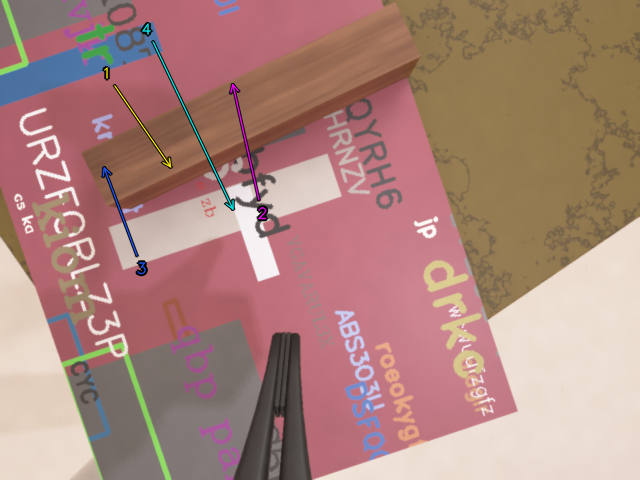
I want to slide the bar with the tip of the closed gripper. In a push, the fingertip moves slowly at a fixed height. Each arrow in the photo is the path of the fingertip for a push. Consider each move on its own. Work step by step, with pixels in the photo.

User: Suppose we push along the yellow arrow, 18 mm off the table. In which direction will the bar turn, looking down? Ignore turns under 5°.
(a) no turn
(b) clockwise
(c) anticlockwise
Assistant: Center of mass: (254, 112)
Path: (114, 85) to (170, 166)
Looking along the push, its line passes 60 mm right of the center of mass.
Pushing on the right turns it counterclockwise.
Answer: c

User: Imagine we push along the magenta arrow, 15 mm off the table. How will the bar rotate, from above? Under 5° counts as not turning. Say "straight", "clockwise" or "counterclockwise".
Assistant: Center of mass: (254, 112)
Path: (258, 199) to (232, 84)
Looking along the push, its line passes 9 mm left of the center of mass.
Pushing on the left turns it clockwise.
Answer: clockwise
